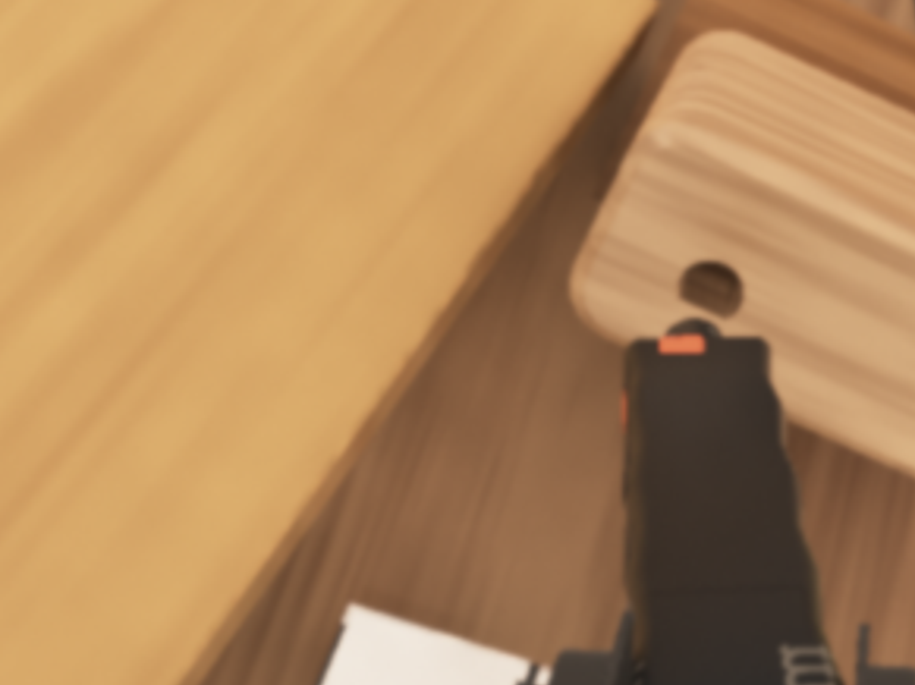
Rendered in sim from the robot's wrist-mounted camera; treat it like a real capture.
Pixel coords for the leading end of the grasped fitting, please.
(692, 346)
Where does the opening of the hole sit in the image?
(710, 292)
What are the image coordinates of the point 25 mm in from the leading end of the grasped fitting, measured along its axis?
(706, 470)
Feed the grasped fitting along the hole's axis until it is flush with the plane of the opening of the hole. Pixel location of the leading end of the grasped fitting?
(708, 294)
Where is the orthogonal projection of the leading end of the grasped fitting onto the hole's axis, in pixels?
(694, 343)
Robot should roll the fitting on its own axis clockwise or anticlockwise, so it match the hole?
clockwise
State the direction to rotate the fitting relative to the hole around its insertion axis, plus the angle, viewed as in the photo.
clockwise, 22.7°
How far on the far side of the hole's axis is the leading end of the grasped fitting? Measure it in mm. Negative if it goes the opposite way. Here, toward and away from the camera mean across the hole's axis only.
0.3
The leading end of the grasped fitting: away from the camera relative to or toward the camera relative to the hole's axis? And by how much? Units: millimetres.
0.3 mm away
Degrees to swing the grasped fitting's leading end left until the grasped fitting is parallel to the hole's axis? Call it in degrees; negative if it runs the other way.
-9.1
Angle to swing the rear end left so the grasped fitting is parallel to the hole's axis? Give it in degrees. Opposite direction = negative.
9.1
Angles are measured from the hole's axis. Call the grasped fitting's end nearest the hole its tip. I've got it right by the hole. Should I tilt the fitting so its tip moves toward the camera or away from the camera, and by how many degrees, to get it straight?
Tip toward the camera, 4.6°
